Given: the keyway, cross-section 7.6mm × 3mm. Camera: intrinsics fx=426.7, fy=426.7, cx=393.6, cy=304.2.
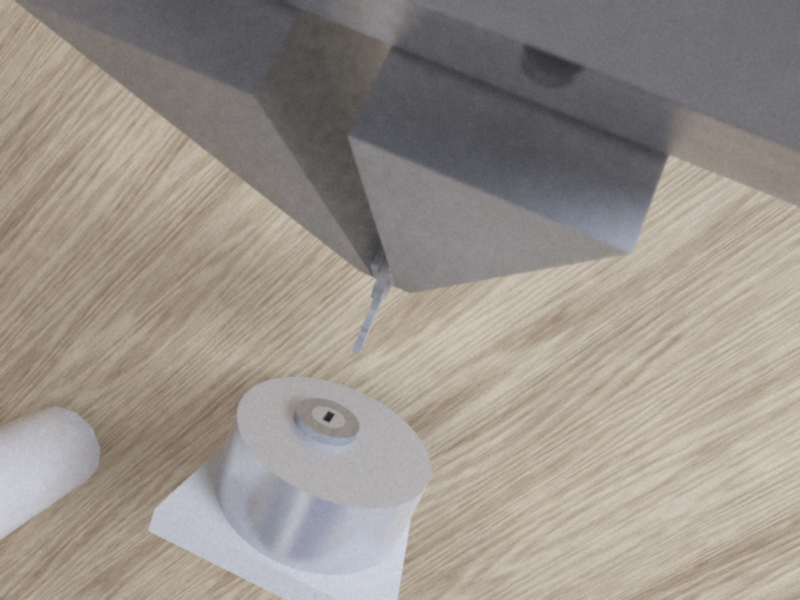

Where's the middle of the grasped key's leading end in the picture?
(355, 352)

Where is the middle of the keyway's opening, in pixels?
(328, 416)

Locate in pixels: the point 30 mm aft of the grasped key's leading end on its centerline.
(386, 277)

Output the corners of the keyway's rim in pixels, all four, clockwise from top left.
(328, 410), (335, 414), (329, 423), (322, 419)

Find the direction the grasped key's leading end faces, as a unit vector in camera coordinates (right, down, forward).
[-0.38, 0.90, 0.23]

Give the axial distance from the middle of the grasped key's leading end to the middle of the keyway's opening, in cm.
2.8 cm

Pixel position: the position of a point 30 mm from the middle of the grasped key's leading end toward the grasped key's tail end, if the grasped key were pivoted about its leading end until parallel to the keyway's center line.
(386, 277)

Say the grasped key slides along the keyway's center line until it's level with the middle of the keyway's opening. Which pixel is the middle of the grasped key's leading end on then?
(329, 416)

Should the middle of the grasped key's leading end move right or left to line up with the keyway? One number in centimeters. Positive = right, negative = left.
0.0

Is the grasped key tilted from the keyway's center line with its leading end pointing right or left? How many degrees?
0.0°

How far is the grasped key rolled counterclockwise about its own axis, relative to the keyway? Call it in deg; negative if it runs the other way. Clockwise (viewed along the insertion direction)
0.0

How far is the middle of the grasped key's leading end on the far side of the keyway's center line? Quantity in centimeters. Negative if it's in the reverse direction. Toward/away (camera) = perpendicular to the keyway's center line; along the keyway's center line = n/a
0.1
